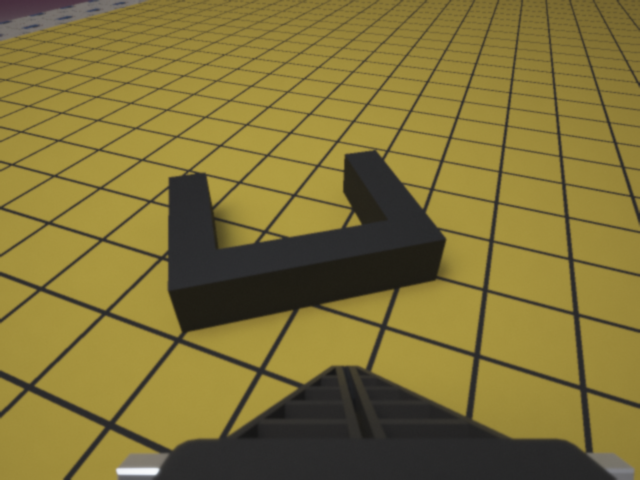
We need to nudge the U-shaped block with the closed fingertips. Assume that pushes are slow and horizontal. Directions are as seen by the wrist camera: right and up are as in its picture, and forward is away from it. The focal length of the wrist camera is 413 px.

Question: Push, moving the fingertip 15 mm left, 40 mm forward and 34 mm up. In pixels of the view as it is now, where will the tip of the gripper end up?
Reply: [306, 272]

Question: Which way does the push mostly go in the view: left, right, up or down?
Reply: up

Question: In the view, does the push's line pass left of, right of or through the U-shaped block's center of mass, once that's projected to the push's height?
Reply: Through it

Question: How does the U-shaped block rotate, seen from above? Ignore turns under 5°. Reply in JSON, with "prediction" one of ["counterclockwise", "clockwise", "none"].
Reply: {"prediction": "none"}
